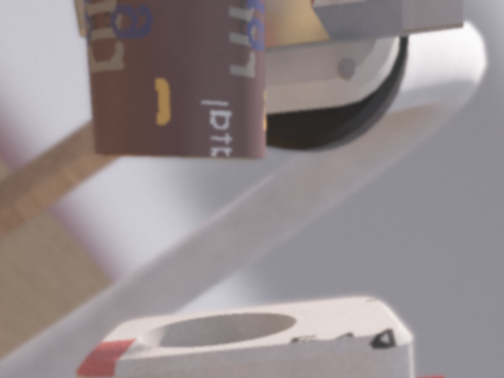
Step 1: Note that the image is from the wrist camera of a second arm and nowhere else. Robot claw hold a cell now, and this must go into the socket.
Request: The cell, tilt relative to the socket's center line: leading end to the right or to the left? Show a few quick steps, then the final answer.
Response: Leading end at (181, 158)
20 mm back along its center line: (176, 13)
If it were straight, that would be at (161, 14)
The difference has a component of 14.8 px to the right
At about 6.9 px/mm, that's 14.8 / 6.9 = 2.1 mm
Its rear end leans asin(2.1 / 20) = 6° that way, so its leading end points to the left
Answer: Left
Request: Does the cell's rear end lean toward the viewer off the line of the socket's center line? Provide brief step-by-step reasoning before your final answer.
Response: Leading end at (181, 158)
20 mm back along its center line: (176, 13)
If it were straight, that would be at (161, 14)
The difference has a component of 0.9 px toward the viewer
At about 1.52 px/mm, that's 0.9 / 1.52 = 0.6 mm
Its rear end leans asin(0.6 / 20) = 2° that way, so its leading end points away from the viewer
Answer: Yes
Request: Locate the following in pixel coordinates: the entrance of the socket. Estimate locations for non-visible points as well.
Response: (218, 328)
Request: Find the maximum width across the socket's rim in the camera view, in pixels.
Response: 159 px
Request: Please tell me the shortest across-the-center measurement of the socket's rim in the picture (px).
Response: 30 px
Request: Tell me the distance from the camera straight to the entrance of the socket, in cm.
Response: 12.5 cm
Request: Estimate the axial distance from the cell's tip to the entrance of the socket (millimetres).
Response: 27.4 mm
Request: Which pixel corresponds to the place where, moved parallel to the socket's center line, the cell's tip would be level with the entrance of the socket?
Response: (205, 331)
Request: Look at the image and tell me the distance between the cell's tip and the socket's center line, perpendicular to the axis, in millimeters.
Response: 2.8 mm
